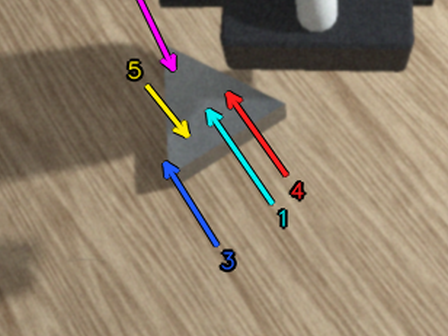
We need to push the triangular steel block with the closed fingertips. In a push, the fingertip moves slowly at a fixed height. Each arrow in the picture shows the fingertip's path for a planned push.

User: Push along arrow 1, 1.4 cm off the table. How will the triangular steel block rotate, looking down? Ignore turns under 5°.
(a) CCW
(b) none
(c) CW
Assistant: b
